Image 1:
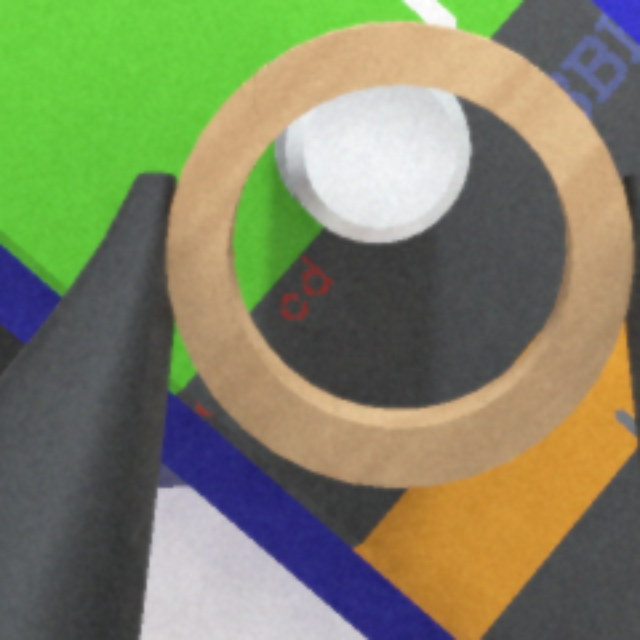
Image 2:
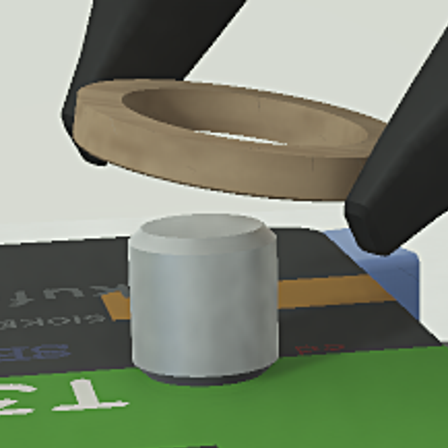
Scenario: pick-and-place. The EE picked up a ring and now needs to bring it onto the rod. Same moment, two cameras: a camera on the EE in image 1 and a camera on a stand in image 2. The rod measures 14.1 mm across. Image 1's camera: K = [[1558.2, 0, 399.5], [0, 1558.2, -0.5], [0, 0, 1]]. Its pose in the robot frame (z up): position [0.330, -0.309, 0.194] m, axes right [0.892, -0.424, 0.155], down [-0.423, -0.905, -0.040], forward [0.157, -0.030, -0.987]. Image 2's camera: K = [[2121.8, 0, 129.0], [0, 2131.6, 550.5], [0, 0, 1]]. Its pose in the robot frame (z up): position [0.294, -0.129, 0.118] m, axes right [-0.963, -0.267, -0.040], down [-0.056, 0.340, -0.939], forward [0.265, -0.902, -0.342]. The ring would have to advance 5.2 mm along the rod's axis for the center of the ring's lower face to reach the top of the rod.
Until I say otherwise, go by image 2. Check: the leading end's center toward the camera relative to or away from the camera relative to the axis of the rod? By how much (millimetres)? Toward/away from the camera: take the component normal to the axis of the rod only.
Away, 5.4 mm
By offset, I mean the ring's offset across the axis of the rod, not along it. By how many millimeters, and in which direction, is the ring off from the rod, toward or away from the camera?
5.4 mm away from the camera
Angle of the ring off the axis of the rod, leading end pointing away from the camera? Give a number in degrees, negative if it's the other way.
+1.8
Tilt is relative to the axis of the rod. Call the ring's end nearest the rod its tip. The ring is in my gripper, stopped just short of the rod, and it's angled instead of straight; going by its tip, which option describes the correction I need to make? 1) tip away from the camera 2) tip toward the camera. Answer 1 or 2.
2
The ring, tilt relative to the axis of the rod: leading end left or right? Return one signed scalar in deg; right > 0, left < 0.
-10.0
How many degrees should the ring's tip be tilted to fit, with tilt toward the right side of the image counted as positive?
10.0°
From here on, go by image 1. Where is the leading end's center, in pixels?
(399, 245)
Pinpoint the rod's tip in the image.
(381, 150)
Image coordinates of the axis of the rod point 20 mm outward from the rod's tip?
(427, 168)
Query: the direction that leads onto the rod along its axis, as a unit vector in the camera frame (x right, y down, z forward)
[-0.16, 0.04, 0.99]
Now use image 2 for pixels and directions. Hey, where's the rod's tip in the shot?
(201, 225)
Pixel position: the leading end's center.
(238, 159)
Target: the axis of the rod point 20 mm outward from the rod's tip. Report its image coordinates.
(195, 7)
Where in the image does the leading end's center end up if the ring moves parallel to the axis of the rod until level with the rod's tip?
(239, 213)
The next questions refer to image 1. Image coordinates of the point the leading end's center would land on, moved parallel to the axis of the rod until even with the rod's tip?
(389, 237)
